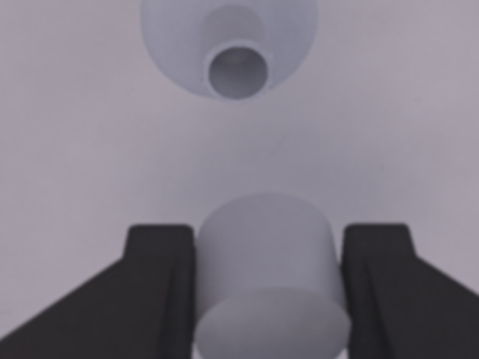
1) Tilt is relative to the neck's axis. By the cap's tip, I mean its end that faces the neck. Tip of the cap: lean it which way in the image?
Left
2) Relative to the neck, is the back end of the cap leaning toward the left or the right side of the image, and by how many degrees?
Toward the left side, 3 degrees
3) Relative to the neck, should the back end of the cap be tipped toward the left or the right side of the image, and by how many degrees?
Toward the right side, 3 degrees
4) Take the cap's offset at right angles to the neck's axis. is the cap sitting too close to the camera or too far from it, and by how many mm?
too close to the camera, 1.3 mm
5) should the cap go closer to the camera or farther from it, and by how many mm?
farther from the camera, 1.3 mm
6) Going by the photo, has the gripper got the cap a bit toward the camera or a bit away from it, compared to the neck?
A bit toward the camera, 1.3 mm.
